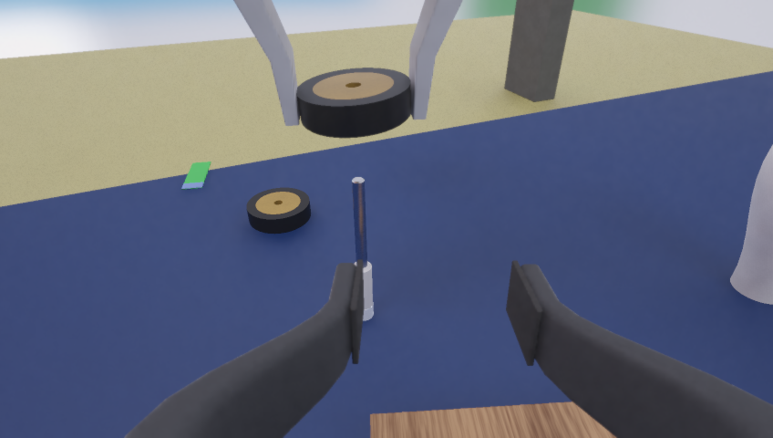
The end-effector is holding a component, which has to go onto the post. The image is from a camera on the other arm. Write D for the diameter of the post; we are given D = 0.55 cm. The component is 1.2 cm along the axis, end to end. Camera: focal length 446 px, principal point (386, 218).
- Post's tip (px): (358, 179)
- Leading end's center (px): (356, 115)
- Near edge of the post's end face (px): (358, 181)
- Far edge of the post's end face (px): (358, 176)
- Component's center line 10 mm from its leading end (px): (353, 90)
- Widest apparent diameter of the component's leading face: 111 px
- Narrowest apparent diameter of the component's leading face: 41 px
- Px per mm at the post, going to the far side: 1.1
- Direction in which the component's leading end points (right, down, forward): [0.07, 0.82, 0.57]
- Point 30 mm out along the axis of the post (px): (355, 112)
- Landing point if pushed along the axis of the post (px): (359, 181)
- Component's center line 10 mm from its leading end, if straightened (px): (355, 90)
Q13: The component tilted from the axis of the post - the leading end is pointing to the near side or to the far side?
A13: Far side
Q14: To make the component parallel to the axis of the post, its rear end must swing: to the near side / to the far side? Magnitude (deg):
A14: Far side, 2°
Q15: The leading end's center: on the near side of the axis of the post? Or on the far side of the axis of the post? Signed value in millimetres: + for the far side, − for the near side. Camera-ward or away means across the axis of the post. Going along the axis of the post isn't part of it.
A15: -2.3
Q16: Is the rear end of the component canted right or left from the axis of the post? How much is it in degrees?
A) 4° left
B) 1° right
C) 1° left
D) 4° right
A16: A
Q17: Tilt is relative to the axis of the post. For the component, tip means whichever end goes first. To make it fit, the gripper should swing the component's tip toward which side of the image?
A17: Left
